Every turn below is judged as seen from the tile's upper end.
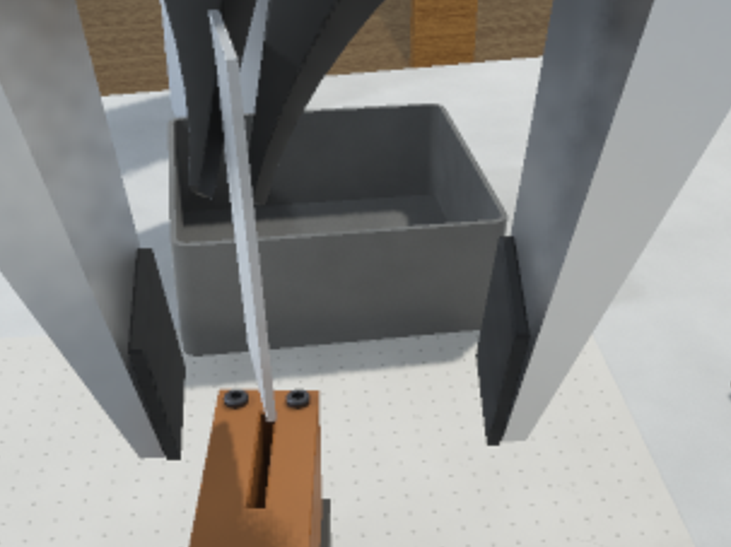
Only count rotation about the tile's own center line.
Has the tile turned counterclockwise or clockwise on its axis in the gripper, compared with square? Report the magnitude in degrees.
counterclockwise, 27°
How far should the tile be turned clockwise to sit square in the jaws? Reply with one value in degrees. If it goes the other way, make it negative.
27
